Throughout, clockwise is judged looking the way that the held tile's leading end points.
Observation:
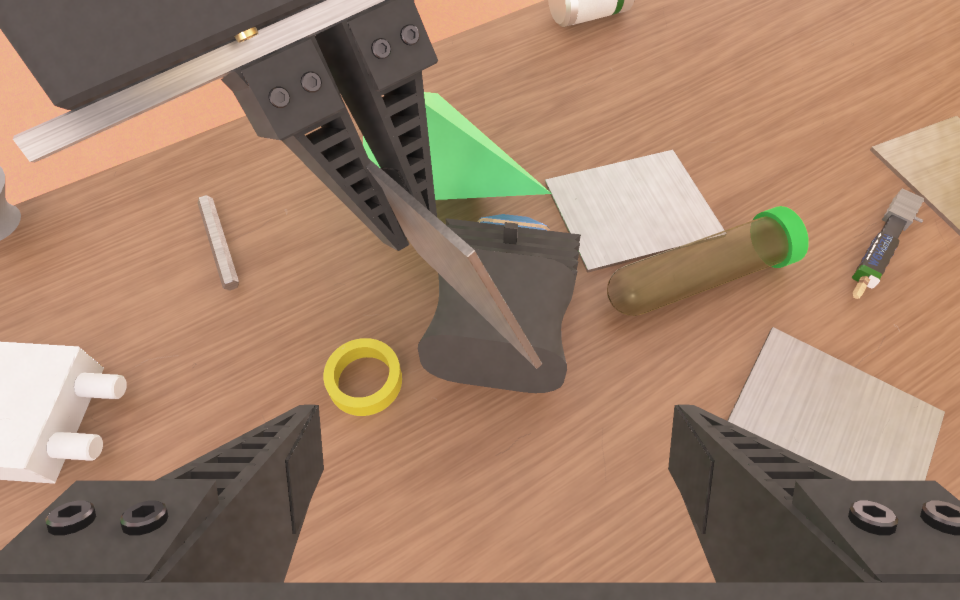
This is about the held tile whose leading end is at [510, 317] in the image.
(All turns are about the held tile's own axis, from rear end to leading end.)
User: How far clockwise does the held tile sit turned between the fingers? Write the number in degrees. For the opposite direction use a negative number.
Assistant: +13

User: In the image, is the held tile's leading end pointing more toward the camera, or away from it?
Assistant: Toward

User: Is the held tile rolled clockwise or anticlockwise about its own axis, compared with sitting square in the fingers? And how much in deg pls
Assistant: 13° clockwise
